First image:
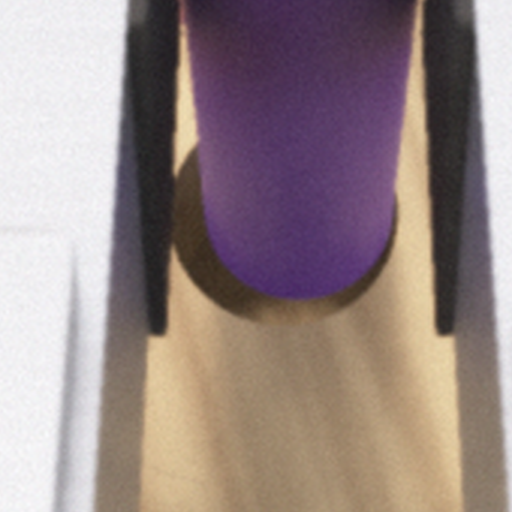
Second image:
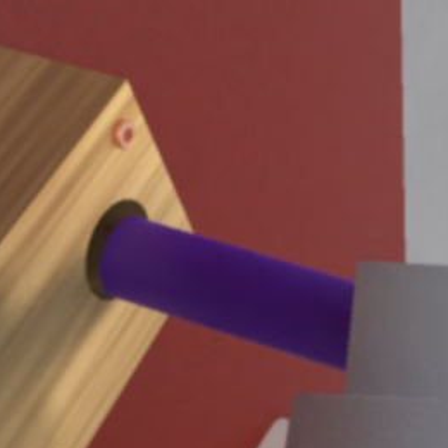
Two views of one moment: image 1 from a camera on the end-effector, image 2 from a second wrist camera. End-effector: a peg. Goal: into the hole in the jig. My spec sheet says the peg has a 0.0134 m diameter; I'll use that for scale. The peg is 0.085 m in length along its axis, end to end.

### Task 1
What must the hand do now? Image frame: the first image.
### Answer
It's lined up and straight, so guide it straight in.
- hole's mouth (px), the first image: [283, 212]
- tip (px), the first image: [298, 207]
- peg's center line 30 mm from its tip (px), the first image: [299, 56]
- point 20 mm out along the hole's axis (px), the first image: [281, 118]
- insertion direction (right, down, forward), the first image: [0.00, 0.43, 0.90]
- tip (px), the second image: [126, 257]
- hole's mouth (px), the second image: [119, 250]
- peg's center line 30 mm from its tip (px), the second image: [298, 310]
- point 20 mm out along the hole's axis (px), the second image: [232, 284]
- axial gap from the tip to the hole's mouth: 1 mm
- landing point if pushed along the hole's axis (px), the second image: [120, 255]
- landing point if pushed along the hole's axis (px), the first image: [298, 212]
